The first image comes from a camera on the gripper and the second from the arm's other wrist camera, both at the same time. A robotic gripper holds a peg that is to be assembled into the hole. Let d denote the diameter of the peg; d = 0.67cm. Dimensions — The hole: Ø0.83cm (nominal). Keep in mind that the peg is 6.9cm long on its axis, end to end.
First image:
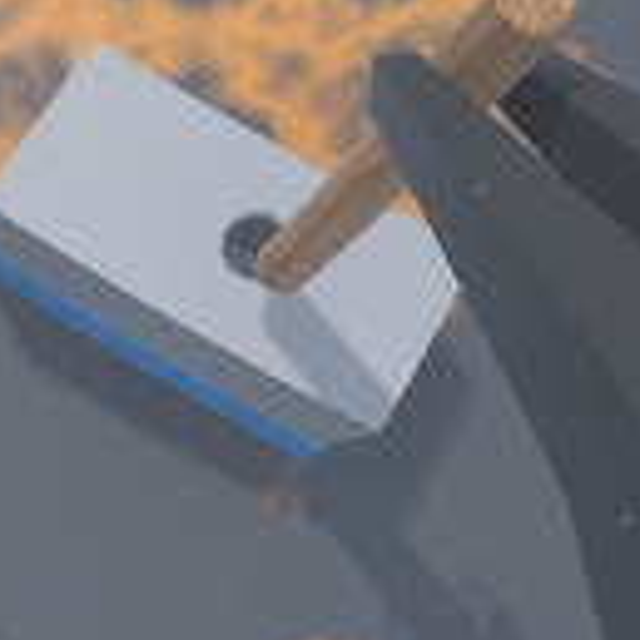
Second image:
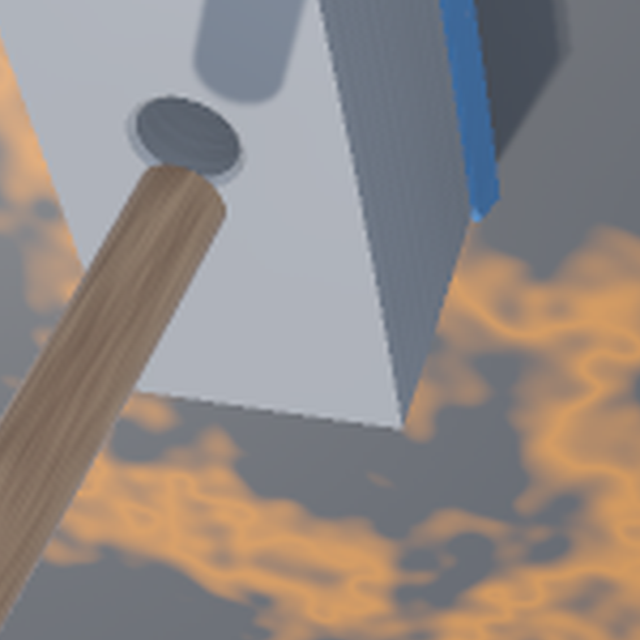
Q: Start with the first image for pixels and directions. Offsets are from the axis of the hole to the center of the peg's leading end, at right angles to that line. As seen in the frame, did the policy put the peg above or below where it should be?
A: Below

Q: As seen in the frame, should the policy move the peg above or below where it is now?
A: Above

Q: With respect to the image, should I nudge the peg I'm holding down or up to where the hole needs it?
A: up

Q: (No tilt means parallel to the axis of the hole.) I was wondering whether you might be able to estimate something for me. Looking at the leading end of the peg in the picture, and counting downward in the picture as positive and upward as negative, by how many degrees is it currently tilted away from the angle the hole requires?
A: +5°

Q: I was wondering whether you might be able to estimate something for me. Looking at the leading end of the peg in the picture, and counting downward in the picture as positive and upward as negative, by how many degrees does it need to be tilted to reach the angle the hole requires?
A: -5°

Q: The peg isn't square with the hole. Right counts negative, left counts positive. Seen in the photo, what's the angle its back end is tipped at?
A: -2°
